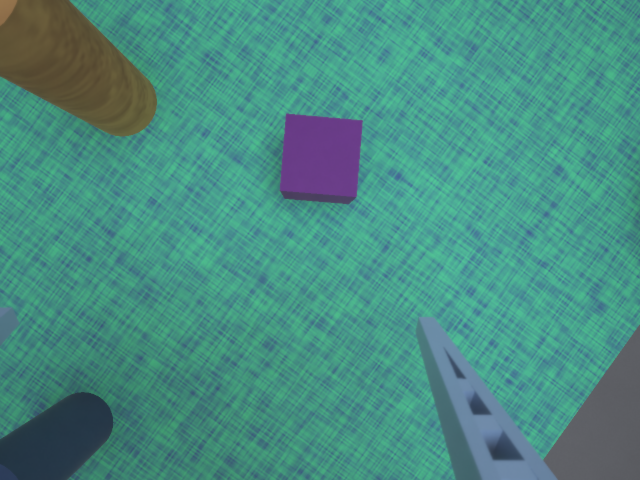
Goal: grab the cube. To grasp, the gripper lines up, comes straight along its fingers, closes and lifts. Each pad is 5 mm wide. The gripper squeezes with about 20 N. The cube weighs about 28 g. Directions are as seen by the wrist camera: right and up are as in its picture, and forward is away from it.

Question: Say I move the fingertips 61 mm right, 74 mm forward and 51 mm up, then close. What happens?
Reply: A finger hits the cube on the way in.
